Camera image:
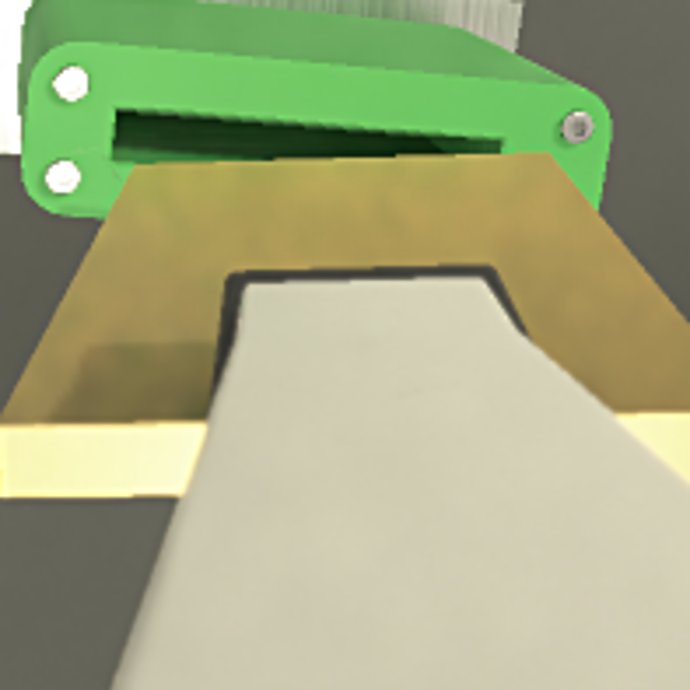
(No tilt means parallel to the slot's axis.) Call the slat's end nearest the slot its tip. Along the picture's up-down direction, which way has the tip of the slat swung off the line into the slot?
Downward
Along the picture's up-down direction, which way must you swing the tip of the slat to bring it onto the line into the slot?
Upward
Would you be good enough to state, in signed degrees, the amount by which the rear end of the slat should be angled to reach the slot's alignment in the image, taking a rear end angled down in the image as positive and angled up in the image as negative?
+2.0°
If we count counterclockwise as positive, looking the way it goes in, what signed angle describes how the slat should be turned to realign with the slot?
-9.1°
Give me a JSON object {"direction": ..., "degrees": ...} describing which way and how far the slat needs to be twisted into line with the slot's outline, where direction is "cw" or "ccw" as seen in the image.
{"direction": "cw", "degrees": 9.1}
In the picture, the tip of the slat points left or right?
right
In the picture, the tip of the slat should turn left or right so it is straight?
left
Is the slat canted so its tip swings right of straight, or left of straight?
Right
